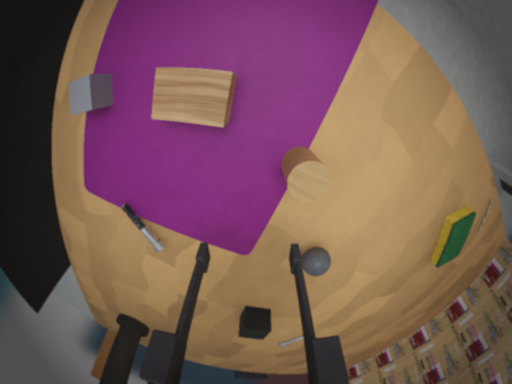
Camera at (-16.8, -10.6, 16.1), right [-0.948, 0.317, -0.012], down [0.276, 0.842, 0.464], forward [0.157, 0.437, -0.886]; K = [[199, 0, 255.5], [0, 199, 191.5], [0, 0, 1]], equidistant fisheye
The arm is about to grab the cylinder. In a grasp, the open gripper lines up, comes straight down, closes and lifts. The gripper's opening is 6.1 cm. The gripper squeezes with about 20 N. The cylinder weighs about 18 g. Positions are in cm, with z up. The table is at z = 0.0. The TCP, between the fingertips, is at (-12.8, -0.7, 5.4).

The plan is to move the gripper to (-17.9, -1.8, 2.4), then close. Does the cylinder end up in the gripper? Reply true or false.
false

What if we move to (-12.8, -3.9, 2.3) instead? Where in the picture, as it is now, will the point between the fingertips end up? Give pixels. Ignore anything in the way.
(237, 195)

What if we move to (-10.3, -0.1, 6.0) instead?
(221, 268)

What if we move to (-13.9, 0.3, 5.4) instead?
(267, 256)

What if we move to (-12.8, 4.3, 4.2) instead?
(267, 277)

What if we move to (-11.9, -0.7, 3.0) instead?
(240, 234)

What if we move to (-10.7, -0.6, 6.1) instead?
(222, 263)

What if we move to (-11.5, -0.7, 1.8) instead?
(237, 226)
